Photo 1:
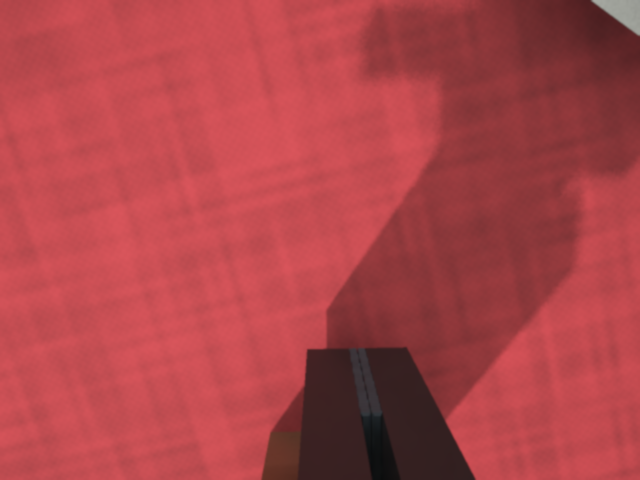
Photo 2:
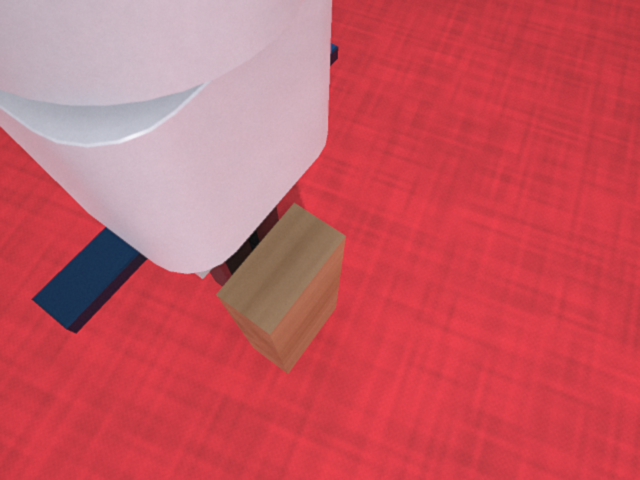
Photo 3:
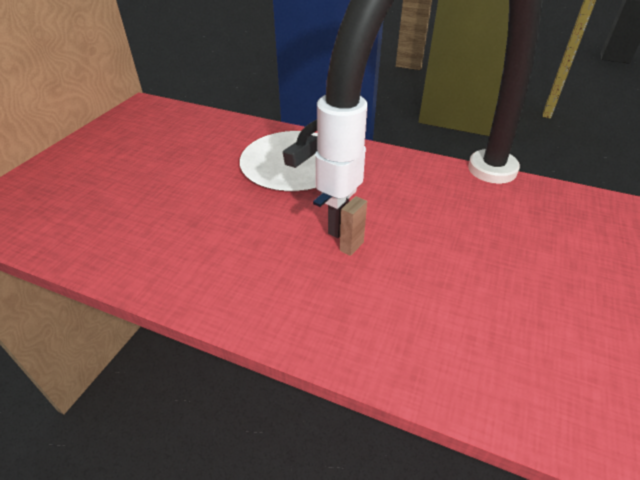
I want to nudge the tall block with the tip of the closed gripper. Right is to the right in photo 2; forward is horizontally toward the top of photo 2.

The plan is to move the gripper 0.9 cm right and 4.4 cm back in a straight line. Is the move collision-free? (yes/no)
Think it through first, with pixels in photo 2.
Path of the gripper's tip: [251, 270] to [265, 364]
Height above the table: 0.9 cm to 0.9 cm
After 1.2 cm, a finger hits the tall block at [216, 295].
Answer: no
